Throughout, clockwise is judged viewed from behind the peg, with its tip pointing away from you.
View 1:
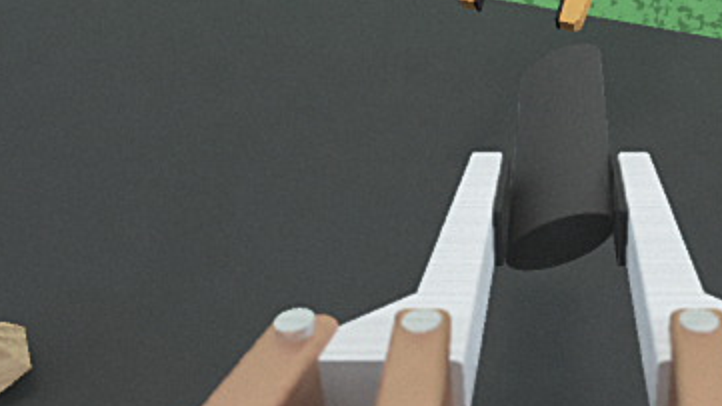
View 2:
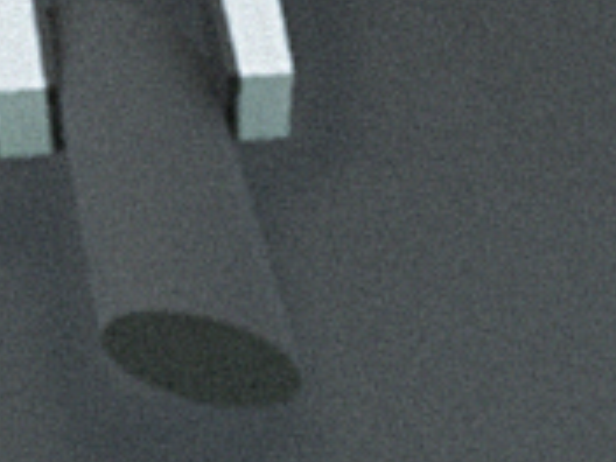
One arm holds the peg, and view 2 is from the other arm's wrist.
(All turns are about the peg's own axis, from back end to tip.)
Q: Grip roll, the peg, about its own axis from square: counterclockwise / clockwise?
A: Counterclockwise
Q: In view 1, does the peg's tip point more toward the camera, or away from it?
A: Away
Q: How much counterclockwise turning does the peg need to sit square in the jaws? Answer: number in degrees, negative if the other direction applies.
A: -30
